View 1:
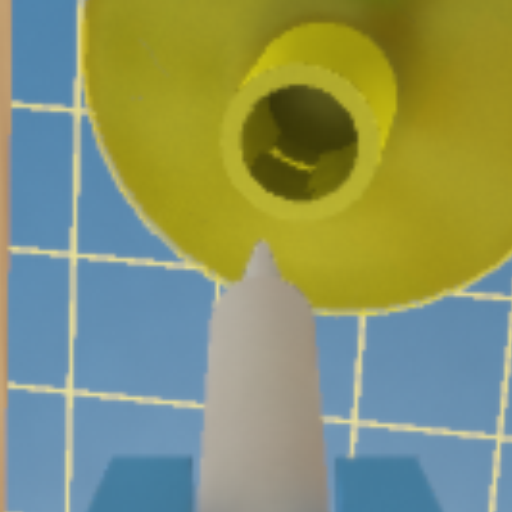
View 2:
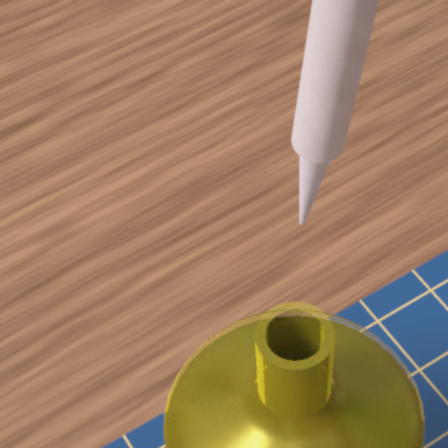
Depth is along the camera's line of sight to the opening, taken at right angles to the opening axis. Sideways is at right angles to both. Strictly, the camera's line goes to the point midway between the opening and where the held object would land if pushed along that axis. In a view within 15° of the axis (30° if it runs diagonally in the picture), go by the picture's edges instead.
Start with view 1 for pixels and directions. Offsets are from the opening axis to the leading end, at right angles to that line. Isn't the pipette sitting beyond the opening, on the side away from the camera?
No
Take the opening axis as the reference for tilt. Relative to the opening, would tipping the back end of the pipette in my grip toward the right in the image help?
No
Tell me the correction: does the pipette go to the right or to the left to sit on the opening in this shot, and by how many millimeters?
To the left, 1 millimeter
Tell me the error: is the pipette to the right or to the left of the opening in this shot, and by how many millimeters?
To the right, 1 millimeter
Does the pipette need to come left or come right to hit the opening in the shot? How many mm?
Left, 1 mm
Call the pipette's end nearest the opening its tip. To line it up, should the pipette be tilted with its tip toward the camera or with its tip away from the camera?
Tilt it 4° with its tip toward the camera.
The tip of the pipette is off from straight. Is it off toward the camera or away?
away
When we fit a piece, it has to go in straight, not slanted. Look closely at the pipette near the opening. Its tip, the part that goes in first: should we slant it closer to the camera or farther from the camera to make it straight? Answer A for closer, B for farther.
A
